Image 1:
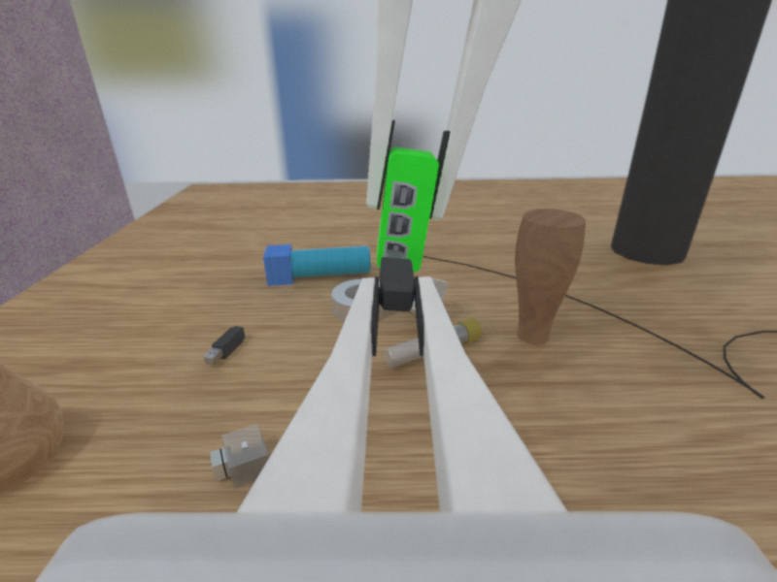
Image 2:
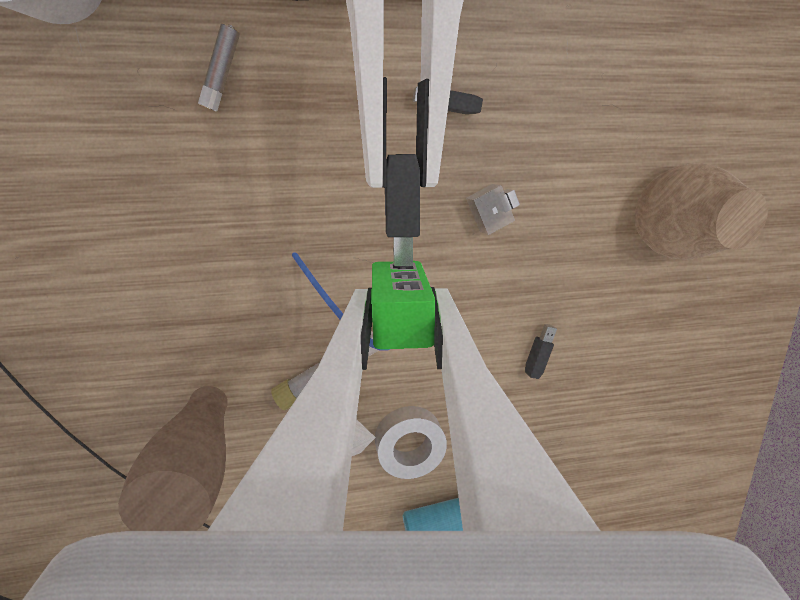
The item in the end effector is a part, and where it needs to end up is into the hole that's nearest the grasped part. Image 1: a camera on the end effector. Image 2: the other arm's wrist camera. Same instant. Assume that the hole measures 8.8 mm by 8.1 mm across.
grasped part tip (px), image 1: (394, 258)
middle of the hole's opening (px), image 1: (395, 252)
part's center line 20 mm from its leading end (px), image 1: (395, 276)
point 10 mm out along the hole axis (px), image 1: (396, 261)
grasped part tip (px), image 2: (402, 264)
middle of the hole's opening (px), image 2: (402, 266)
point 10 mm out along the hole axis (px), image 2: (402, 241)
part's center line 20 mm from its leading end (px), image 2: (402, 214)
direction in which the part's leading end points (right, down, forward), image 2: [0.02, 0.94, 0.34]
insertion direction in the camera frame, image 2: [0.02, 0.94, 0.34]
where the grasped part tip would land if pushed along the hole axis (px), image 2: (402, 264)
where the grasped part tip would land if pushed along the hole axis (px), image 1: (394, 258)
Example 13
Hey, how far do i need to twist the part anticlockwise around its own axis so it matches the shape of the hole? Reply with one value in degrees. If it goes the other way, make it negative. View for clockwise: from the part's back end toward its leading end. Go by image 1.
-1.9
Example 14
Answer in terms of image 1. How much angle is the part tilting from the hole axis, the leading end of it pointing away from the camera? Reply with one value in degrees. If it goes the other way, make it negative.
0.0
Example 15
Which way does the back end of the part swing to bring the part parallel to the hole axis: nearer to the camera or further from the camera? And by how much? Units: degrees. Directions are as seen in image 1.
0.0°
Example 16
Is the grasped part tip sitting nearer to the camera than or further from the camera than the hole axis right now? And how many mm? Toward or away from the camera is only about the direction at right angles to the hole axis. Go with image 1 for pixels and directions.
further, 2.5 mm
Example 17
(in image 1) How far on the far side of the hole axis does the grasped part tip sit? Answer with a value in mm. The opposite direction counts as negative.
2.5
